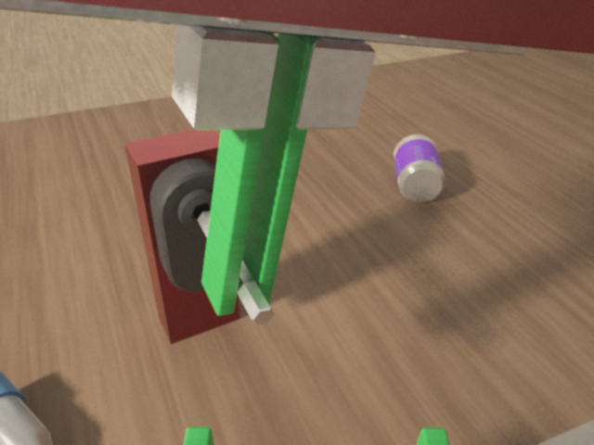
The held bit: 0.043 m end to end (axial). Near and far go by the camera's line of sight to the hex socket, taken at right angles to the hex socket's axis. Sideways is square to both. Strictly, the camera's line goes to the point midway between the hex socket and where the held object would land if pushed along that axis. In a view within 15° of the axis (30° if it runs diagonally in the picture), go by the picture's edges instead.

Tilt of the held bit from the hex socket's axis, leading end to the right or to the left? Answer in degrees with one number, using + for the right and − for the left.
+2.9

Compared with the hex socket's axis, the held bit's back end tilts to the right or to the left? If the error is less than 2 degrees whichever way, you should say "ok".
Left

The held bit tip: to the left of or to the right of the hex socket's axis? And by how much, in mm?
0.0 mm

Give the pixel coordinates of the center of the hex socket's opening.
(203, 213)

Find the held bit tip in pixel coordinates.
(206, 218)

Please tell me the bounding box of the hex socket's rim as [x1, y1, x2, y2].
[193, 204, 212, 222]

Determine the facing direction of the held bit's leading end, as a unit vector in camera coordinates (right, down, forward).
[-0.43, -0.55, 0.72]

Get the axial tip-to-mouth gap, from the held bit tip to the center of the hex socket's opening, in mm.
2.7

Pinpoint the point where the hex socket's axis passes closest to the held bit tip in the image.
(206, 218)

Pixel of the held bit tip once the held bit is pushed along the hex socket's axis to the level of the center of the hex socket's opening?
(203, 213)
